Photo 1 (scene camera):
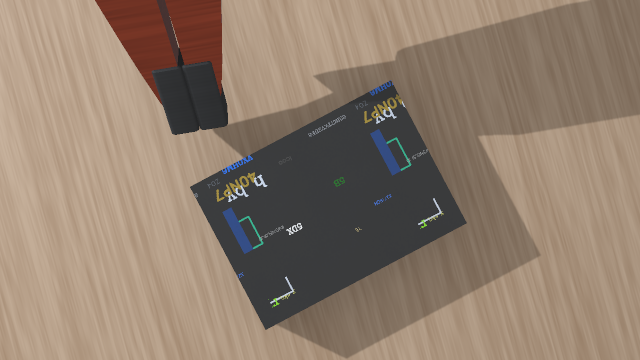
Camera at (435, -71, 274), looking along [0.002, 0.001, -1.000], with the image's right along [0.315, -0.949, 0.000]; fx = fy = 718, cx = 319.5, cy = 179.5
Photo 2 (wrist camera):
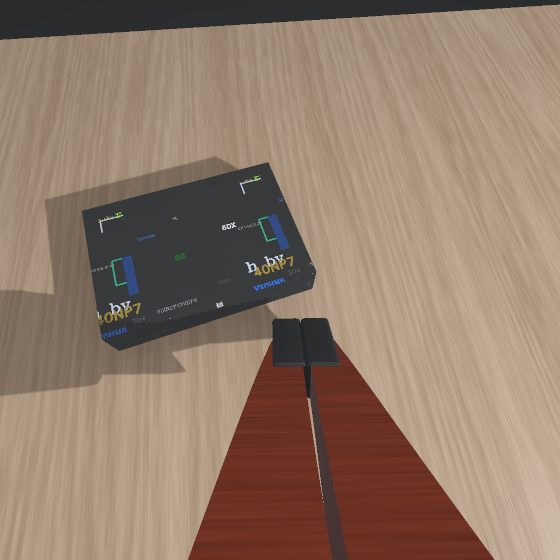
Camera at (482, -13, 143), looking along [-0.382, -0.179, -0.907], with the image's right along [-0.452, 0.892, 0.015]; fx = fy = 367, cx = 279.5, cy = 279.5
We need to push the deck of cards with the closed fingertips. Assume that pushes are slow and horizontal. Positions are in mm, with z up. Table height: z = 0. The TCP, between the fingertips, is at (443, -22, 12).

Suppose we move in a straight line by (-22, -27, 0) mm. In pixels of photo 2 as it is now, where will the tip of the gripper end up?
(263, 257)

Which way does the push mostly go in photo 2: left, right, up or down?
up

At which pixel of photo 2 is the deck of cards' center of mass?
(198, 250)

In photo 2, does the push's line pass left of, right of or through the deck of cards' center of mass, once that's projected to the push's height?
Right of it

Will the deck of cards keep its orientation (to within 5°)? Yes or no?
No

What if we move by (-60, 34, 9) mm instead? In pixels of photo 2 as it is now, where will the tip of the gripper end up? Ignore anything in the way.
(444, 232)
